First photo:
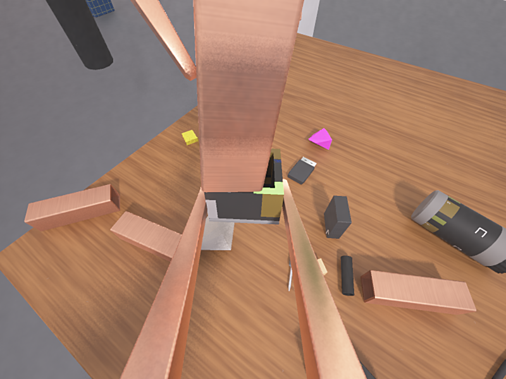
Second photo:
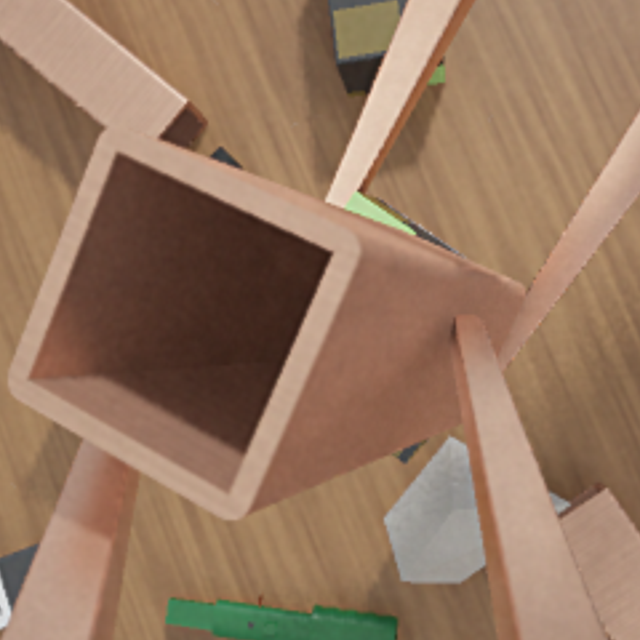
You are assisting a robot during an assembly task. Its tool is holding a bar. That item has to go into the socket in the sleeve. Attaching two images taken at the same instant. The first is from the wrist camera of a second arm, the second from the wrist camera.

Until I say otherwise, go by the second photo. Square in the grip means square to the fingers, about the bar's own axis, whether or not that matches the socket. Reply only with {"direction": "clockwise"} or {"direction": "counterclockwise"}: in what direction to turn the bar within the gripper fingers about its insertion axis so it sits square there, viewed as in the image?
{"direction": "counterclockwise"}

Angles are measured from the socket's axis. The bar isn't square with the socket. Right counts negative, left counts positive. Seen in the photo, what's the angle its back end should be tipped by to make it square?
-4.7°

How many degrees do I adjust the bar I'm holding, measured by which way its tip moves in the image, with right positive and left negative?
-4.7°

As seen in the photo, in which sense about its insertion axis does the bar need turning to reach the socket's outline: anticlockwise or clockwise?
clockwise

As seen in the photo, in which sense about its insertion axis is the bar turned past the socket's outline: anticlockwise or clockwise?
anticlockwise

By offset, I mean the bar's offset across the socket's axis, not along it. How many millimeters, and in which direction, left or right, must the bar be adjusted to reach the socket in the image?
9.9 mm, left

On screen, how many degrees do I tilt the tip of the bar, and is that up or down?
3.6°, up

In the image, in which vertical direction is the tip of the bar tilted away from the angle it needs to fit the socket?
Down
